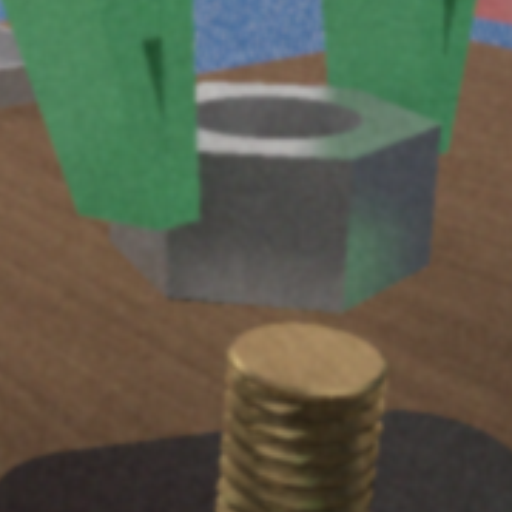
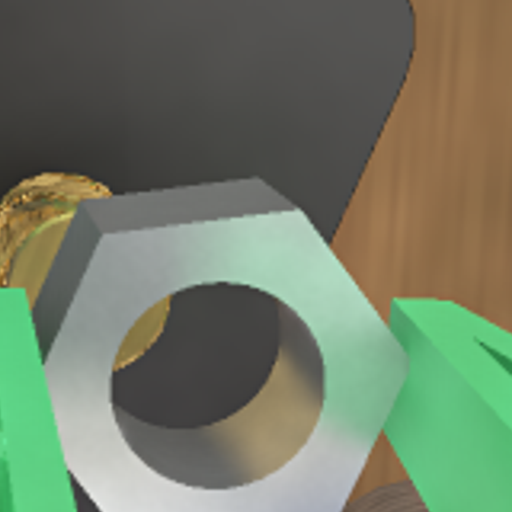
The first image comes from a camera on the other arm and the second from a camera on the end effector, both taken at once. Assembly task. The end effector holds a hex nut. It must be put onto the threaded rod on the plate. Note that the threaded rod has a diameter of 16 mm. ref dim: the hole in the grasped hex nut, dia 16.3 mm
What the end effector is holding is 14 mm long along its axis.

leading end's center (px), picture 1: (264, 255)
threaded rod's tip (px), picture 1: (308, 354)
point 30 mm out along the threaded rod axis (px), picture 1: (338, 61)
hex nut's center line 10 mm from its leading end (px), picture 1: (268, 154)
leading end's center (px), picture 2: (183, 336)
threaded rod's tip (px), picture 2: (87, 293)
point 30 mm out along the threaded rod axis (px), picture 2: (138, 380)
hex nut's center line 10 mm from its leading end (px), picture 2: (208, 372)
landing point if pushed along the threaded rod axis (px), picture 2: (159, 305)
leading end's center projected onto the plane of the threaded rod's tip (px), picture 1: (254, 368)
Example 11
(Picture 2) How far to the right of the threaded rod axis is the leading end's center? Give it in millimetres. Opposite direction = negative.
6.6
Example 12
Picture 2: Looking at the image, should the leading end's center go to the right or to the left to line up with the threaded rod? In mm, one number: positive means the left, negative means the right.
6.6
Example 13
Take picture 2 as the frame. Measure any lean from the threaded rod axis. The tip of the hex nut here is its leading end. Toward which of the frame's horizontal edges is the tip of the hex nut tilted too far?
Toward the top edge
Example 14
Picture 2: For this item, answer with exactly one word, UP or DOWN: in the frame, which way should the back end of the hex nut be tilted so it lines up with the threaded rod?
UP
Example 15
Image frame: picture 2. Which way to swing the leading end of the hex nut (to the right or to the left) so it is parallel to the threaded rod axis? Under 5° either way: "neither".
neither
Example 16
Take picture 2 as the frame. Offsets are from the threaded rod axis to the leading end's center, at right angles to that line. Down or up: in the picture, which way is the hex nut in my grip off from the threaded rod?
down
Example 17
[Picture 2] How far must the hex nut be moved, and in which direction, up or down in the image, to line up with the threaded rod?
1.1 mm up
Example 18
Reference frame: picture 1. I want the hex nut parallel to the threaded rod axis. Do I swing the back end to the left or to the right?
right
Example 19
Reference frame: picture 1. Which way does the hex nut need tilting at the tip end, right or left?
Left
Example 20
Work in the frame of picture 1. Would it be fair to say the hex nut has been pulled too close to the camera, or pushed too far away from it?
pulled
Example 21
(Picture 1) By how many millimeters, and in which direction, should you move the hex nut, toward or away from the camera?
4.5 mm away from the camera
